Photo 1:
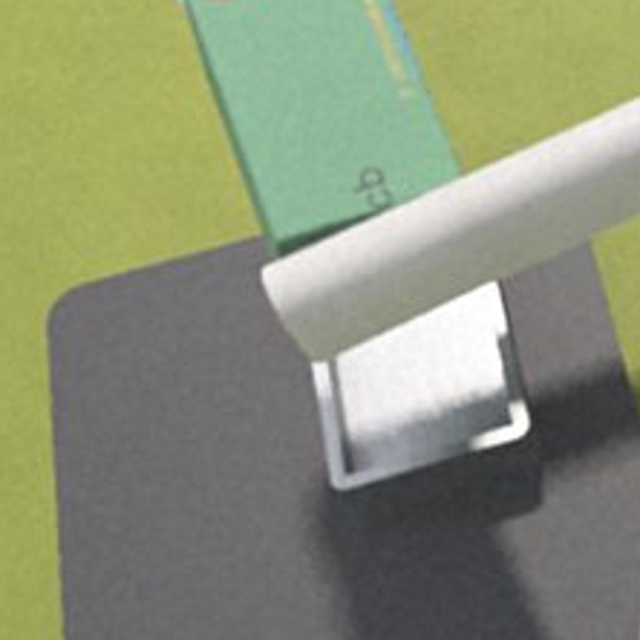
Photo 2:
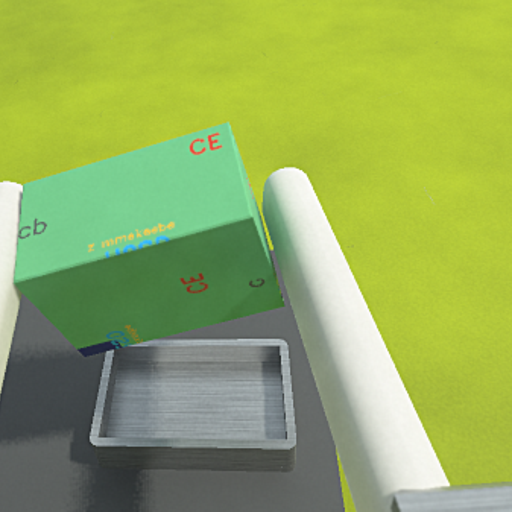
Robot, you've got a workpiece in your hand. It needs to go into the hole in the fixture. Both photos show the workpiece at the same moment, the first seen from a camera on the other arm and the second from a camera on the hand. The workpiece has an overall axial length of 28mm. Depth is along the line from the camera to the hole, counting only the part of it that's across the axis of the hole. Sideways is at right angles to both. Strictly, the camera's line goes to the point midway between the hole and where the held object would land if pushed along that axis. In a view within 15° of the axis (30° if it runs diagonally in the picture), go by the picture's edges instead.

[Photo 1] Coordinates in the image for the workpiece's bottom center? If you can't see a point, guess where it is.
[337, 181]

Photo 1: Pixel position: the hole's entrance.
[406, 329]

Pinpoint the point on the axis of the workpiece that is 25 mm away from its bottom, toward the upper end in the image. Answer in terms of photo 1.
[319, 81]

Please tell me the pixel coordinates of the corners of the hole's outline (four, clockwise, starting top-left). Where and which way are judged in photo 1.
[306, 240], [461, 197], [514, 425], [344, 476]

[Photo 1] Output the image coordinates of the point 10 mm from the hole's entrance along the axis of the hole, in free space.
[387, 295]

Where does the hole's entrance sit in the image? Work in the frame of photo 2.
[193, 389]

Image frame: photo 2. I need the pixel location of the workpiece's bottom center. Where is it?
[176, 284]

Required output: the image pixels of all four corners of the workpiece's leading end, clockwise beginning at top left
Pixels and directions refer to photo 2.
[85, 264], [261, 216], [285, 307], [85, 357]

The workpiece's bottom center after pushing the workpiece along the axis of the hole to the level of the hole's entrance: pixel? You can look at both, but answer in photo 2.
[193, 394]

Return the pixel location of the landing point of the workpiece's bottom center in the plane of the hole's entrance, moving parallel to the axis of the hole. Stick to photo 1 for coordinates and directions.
[416, 326]

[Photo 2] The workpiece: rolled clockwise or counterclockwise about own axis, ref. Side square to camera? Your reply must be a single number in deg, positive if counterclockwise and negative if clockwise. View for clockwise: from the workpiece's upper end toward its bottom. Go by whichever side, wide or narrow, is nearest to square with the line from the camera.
-20

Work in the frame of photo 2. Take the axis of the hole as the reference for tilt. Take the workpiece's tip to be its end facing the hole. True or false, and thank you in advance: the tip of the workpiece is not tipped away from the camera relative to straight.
False

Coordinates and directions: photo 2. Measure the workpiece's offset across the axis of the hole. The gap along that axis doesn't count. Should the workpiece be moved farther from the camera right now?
Yes

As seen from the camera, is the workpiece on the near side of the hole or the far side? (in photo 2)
near

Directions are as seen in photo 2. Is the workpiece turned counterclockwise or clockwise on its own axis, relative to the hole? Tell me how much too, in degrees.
counterclockwise, 8 degrees

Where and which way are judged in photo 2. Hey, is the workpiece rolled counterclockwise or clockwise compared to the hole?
counterclockwise

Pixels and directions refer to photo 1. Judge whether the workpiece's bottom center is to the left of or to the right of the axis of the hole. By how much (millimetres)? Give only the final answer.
right, 1.4 mm
